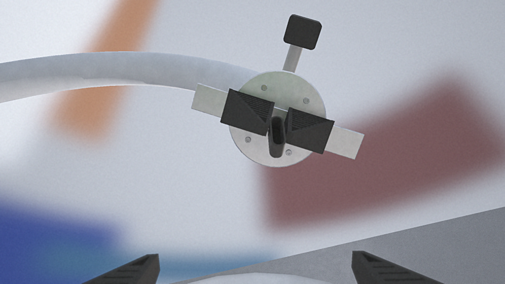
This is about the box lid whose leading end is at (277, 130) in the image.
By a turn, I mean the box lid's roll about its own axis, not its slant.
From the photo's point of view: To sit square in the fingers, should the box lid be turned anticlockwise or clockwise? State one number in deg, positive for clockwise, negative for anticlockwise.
19
